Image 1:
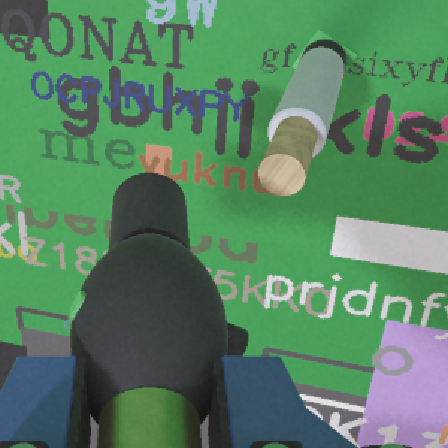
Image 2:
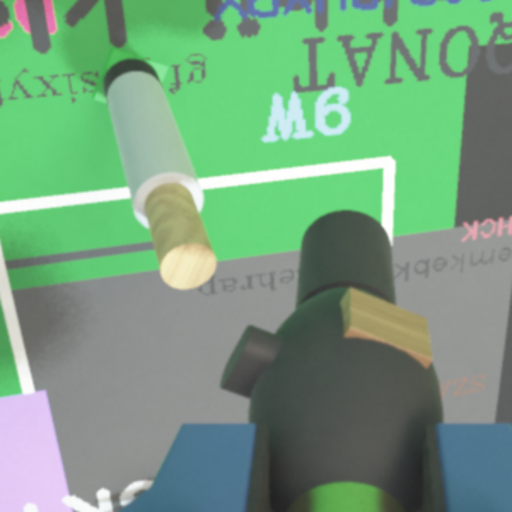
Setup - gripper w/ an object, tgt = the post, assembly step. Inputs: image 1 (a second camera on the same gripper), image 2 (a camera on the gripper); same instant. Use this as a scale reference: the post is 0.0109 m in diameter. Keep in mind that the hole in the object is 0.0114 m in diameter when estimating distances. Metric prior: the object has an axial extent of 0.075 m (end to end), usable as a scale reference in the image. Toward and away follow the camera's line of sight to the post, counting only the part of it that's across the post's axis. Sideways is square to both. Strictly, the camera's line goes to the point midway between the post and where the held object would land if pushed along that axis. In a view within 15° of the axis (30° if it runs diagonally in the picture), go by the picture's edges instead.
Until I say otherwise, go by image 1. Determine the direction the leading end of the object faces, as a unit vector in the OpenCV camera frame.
[0.00, -0.48, 0.88]
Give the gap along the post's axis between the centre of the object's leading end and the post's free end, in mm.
12.6 mm
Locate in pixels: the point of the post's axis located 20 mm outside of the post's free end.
(265, 218)
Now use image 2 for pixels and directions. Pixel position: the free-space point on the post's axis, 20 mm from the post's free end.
(209, 333)
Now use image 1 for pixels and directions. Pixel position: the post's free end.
(281, 175)
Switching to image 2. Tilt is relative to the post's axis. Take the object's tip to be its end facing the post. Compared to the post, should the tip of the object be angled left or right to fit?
Left.
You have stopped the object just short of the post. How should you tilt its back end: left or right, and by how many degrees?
Right, 18°
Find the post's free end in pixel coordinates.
(188, 266)
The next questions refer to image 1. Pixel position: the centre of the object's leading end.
(149, 203)
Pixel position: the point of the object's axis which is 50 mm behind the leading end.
(149, 368)
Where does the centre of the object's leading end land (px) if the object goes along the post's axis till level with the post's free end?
(166, 179)
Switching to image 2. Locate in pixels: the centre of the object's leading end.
(346, 247)
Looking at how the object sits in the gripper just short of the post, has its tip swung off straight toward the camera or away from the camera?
Its tip has swung 8° away from the camera.
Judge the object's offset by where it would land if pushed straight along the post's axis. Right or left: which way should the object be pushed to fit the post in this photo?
It should be pushed to the left.
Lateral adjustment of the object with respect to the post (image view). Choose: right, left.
Left
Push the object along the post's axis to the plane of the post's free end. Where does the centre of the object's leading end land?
(324, 212)
